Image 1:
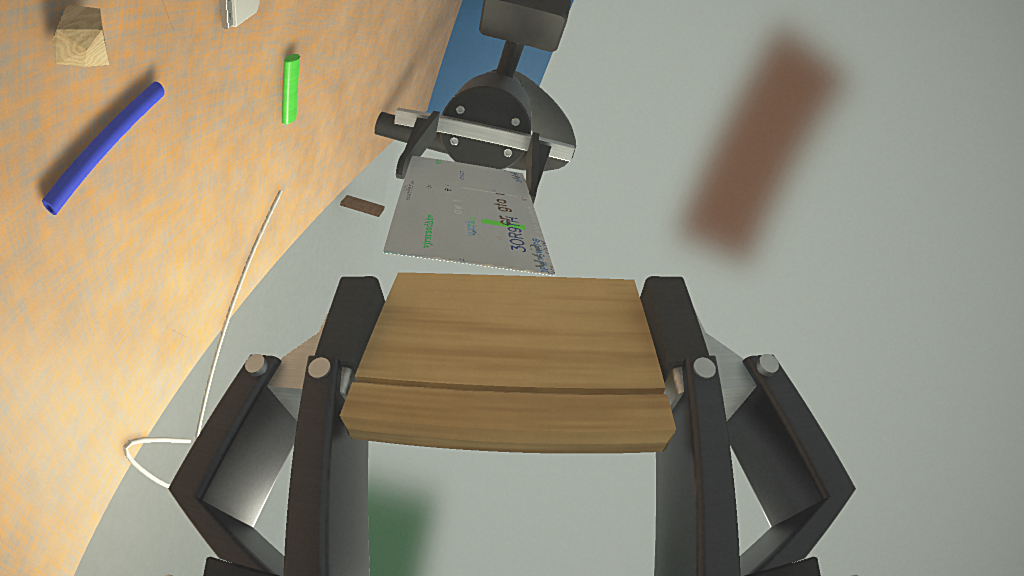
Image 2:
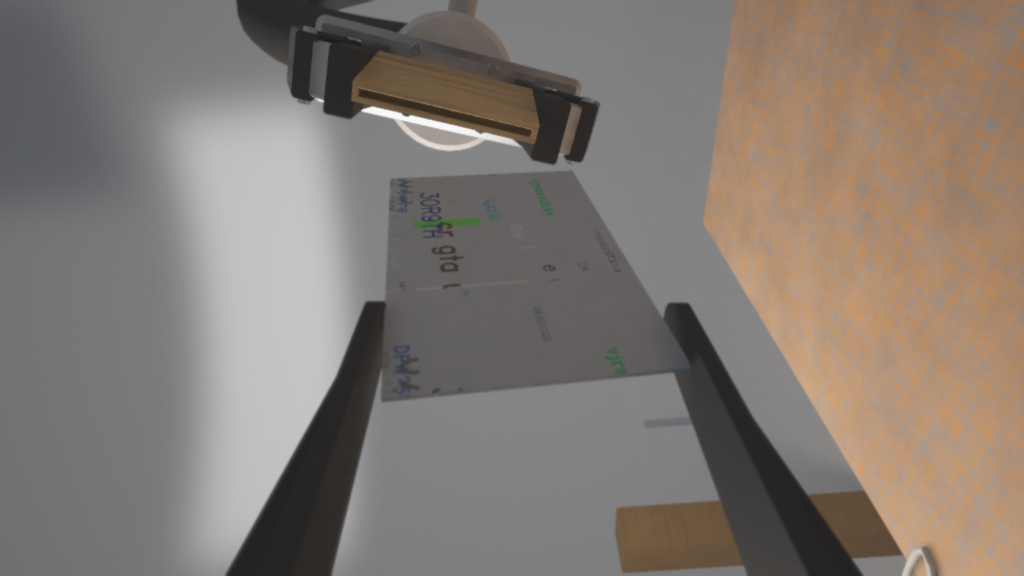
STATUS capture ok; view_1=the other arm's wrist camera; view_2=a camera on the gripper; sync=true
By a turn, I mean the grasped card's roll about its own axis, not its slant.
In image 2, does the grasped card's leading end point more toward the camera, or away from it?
away
